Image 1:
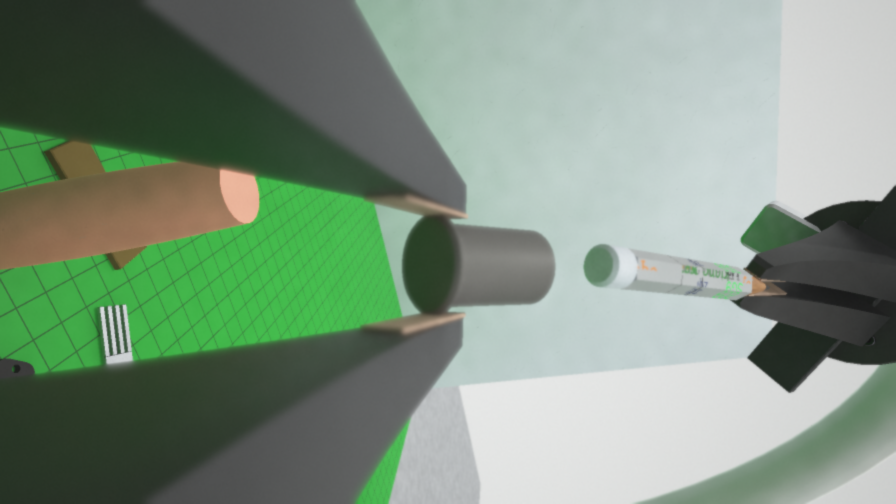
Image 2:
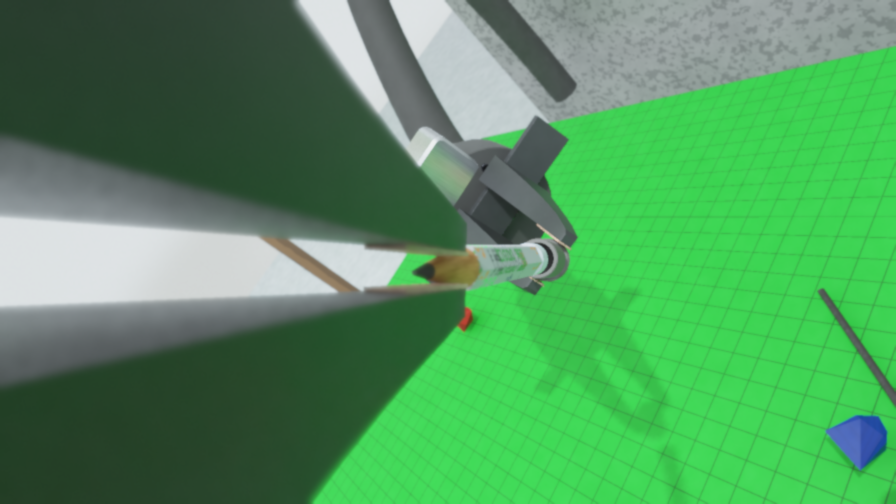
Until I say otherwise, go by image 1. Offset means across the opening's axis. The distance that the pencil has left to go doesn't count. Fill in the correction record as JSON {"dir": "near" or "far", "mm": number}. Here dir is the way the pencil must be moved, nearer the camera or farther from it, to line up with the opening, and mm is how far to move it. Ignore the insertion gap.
{"dir": "near", "mm": 3.0}
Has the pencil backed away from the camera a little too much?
Yes
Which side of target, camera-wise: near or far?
Far.
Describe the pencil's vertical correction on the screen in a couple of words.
Move it down
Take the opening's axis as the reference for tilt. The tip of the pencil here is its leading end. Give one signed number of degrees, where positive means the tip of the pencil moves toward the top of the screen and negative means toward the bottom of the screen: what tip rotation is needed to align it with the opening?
-4
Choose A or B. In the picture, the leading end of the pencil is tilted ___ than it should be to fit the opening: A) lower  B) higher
B
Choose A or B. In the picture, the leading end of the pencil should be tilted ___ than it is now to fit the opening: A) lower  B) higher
A
